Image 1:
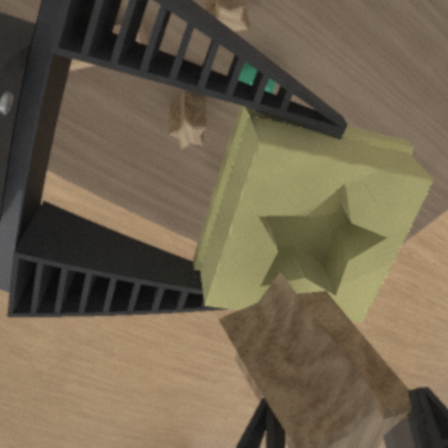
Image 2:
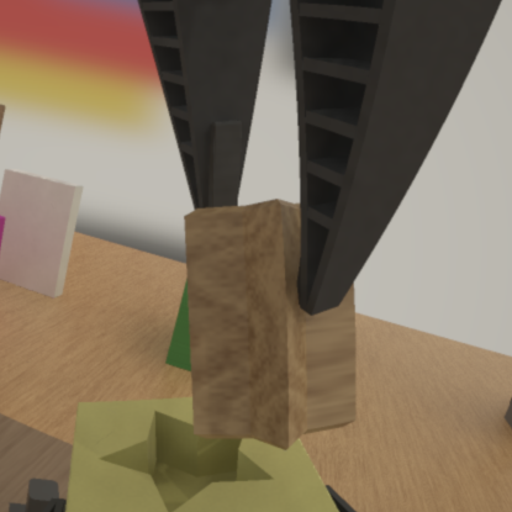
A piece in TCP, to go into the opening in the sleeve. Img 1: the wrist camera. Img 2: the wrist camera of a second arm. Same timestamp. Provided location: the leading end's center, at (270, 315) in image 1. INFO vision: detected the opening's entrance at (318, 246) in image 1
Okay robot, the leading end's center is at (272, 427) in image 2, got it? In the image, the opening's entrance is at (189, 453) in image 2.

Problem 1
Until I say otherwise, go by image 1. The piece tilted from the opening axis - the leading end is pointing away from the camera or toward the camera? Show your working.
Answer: If it were straight, the piece would be seen about 44° from end-on
It's seen about 54° from end-on
Its rear end leans 54 - 44 = 10° away from the camera, so its leading end points toward the camera
Final answer: Toward
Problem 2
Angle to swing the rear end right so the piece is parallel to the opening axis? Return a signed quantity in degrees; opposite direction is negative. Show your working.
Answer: Leading end at (270, 315)
30 mm back along its center line: (334, 406)
If it were straight, that would be at (297, 411)
The difference has a component of 35.6 px right
At about 4.79 px/mm, that's 35.6 / 4.79 = 7.4 mm
Its rear end leans asin(7.4 / 30) = 14° that way, so its leading end points left
Final answer: -14
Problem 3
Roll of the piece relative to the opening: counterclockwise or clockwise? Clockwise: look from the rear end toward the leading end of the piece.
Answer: Counterclockwise
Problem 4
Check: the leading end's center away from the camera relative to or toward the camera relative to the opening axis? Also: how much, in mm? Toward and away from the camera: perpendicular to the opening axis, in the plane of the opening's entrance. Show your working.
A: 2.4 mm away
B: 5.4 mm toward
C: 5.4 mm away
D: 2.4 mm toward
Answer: Image 1: leading end at (270, 315), opening at (318, 246)
Image 2: leading end at (272, 427), opening at (189, 453)
Let g be the gap along the axis, d the offset away from image 1's camera, and s the offset to the right in image 1
s ≈ -17.1 mm
In image 1 it looks 11.0 mm out along the axis: 0.63 g + 0.77 d + 0.07 s = 11.0
In image 2 it looks 15.3 mm across the axis (right is positive): 0.75 d - 0.66 s = 15.3
Solving: g = 12.8 mm, d = 5.4 mm
Final answer: C
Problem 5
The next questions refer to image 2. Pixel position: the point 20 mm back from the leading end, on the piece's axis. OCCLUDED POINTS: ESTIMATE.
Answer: (270, 320)
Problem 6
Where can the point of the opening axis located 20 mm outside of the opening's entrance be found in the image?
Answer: (189, 371)
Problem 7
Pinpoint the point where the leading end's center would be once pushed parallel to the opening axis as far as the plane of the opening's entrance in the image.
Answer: (266, 480)
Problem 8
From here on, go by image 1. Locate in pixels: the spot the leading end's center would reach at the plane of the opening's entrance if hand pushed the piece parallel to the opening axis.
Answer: (261, 282)
